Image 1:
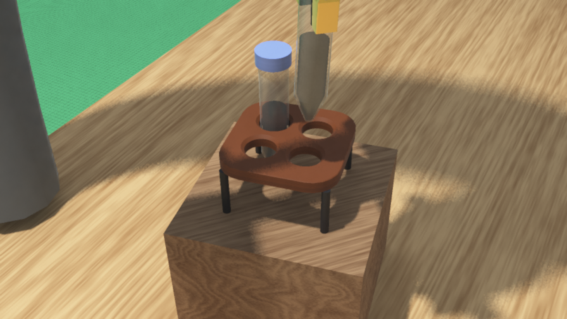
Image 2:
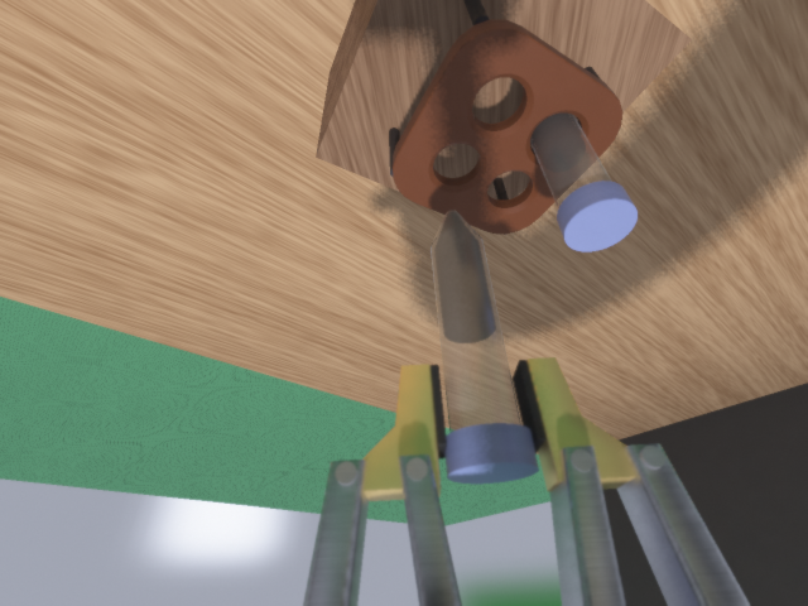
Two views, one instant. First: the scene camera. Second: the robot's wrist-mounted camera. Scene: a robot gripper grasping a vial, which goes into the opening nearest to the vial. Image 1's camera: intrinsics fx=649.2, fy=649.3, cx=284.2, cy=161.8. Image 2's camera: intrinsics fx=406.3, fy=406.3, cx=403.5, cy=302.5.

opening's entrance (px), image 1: (305, 153)
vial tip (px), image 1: (308, 119)
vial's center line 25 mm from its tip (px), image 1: (311, 79)
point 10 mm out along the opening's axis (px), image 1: (305, 139)
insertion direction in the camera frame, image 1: [0.01, 0.78, 0.62]
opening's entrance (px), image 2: (457, 168)
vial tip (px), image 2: (451, 214)
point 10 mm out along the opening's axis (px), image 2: (460, 184)
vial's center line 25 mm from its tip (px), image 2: (460, 269)
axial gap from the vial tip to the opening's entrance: 27.1 mm
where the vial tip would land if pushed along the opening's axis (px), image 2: (443, 169)
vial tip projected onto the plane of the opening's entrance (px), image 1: (308, 159)
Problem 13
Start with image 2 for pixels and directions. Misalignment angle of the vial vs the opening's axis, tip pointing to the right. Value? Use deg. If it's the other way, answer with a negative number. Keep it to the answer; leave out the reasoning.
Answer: 1
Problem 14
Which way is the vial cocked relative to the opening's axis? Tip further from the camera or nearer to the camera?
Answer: nearer
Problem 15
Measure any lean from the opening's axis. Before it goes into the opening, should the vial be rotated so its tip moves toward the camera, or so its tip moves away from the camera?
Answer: It should be rotated so its tip moves away from the camera.
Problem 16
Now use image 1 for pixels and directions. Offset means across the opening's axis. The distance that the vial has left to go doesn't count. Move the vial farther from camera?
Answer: Yes
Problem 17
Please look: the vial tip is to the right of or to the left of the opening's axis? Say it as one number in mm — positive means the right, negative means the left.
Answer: 1.5
